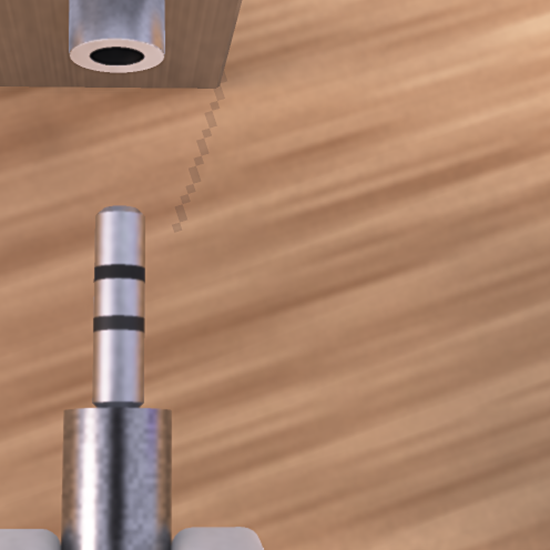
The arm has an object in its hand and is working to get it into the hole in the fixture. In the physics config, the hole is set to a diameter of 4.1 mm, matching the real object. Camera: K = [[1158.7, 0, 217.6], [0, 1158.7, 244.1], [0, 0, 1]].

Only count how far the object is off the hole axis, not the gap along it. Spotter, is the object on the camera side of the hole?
Yes
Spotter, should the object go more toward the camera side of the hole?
No
